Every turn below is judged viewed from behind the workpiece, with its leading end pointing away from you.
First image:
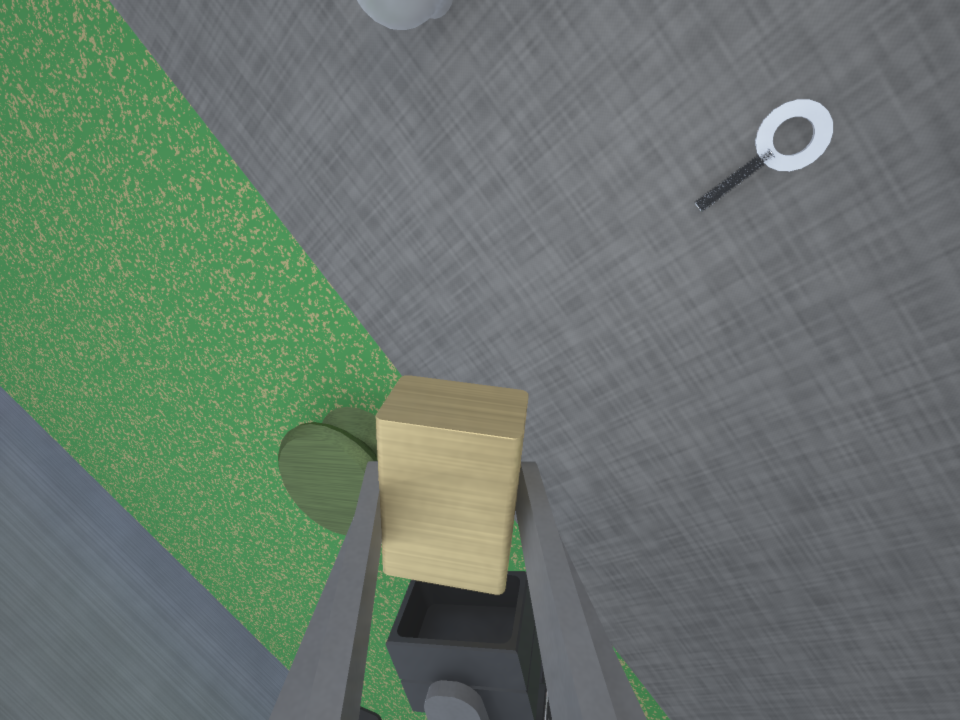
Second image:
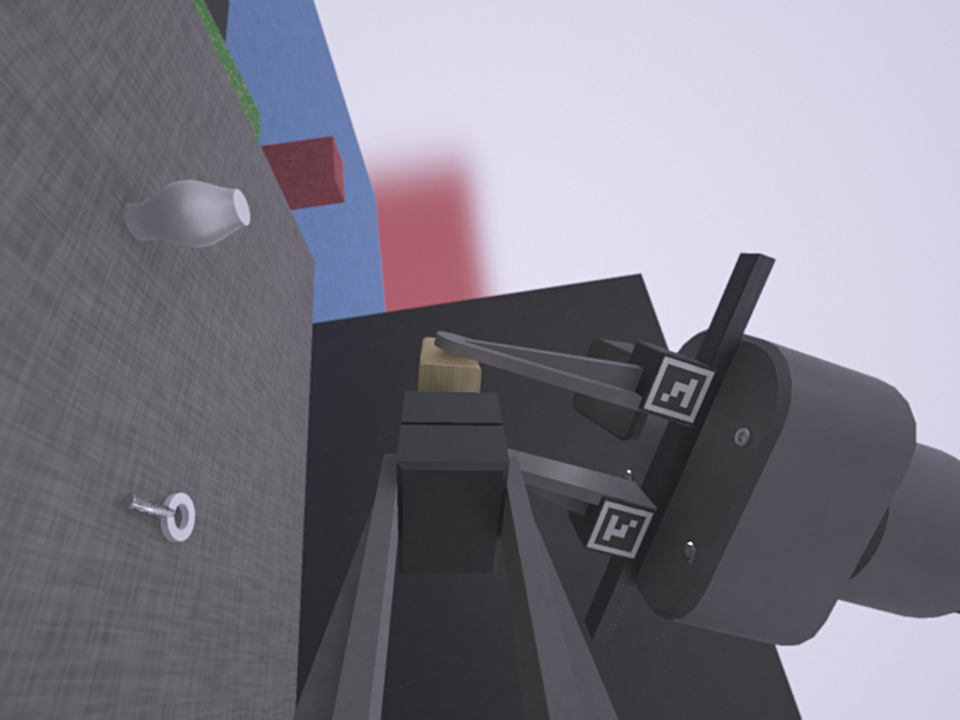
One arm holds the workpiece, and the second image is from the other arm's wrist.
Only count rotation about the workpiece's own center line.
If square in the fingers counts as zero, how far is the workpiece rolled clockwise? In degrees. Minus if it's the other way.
13
